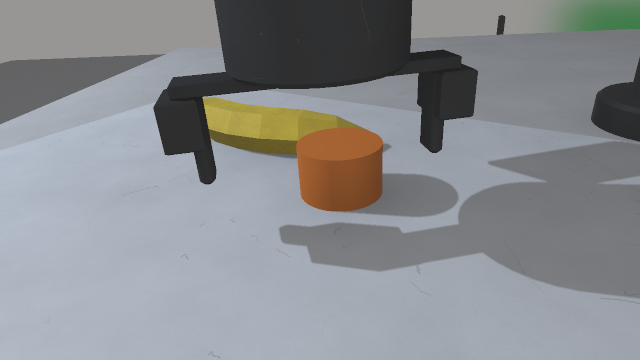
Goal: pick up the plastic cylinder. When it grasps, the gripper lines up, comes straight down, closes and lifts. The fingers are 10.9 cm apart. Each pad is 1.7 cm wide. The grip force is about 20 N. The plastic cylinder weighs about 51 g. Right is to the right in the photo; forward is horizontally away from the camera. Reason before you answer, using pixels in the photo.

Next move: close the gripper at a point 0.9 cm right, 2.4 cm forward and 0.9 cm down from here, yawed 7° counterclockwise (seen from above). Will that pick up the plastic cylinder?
Open fingertips: [245, 176] and [424, 143]
Their height above the table: 2.0 cm
Way in: clear.
The fingers overlap it by 1.1 cm from their tips.
Width at the pads: 4.7 cm
Once gripped, the pads press on it head-on.
Weight: about 51 g
Center of mass: [340, 167], 0.1 cm horizontally from the middle of where it's gripped
The pads can hold that.
Answer: Yes.
